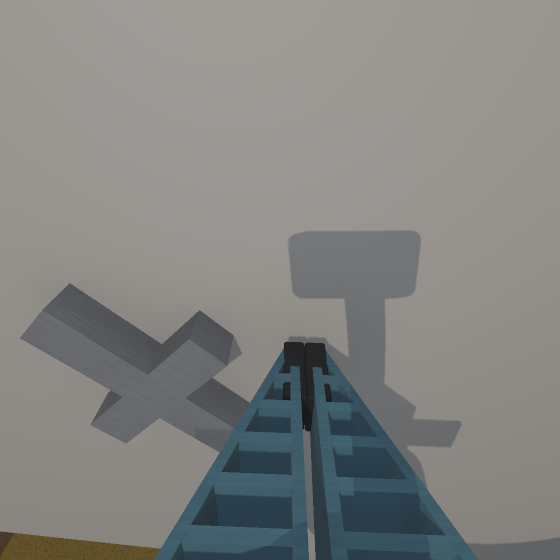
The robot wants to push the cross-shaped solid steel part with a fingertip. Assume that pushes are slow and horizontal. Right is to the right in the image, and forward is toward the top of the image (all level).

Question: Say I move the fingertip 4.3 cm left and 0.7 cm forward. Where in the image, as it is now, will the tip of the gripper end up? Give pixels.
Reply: (191, 343)

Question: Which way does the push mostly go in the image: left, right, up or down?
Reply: left

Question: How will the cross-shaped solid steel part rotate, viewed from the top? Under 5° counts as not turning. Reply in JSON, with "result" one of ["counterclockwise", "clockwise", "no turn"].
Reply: {"result": "counterclockwise"}
